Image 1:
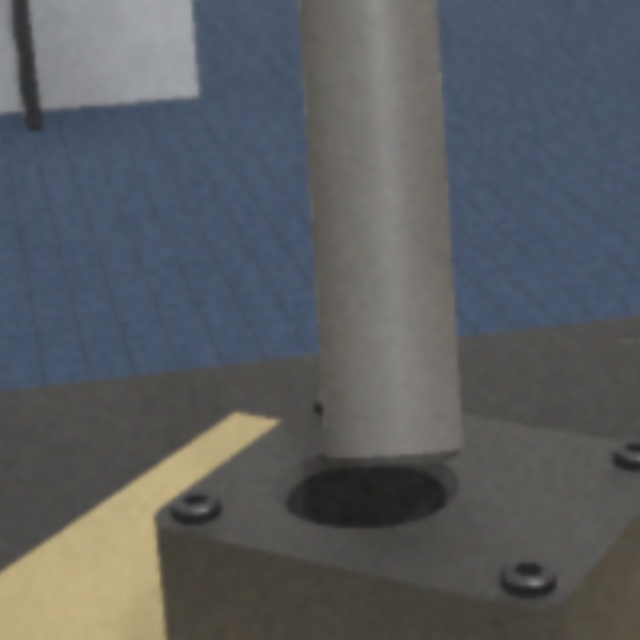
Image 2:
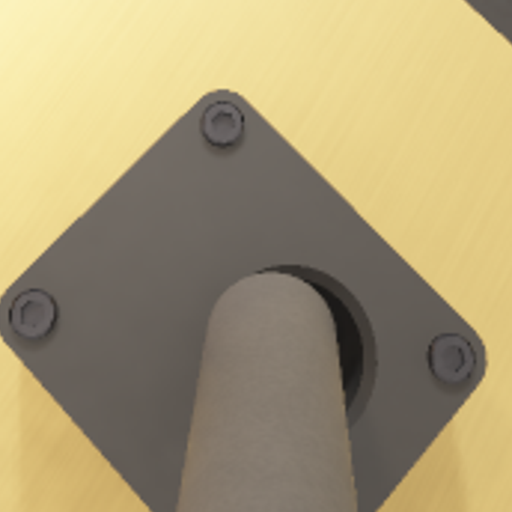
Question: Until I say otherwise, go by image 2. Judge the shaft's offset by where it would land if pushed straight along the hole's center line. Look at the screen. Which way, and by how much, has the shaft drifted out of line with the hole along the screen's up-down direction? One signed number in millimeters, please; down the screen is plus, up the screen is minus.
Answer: -3.1 mm
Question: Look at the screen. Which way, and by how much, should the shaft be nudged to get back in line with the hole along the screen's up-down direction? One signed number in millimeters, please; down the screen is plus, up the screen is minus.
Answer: +3.1 mm
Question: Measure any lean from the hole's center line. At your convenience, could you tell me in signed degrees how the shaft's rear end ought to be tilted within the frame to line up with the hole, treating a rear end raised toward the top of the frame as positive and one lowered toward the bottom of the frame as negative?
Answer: +21°
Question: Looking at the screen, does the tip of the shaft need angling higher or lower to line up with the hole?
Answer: Lower
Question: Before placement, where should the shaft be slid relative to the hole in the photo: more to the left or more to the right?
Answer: It should be slid more to the right.
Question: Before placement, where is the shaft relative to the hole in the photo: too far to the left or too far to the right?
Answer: It's too far to the left.
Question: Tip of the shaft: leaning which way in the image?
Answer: Right
